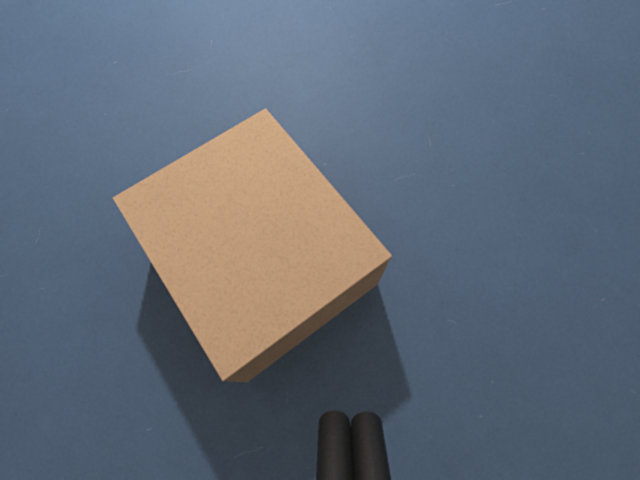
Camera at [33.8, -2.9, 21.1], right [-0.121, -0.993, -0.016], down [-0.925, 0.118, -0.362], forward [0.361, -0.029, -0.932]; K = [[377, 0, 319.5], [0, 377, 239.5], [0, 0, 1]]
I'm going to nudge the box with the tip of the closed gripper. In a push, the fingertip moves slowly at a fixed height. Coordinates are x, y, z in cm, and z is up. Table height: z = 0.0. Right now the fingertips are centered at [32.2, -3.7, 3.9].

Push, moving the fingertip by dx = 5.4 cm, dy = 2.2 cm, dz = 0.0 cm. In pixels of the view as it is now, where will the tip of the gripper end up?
[284, 304]

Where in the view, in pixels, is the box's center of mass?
[256, 244]

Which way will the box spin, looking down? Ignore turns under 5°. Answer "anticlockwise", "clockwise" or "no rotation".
no rotation

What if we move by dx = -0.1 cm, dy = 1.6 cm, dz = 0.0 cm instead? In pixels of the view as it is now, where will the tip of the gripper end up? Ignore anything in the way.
[310, 435]
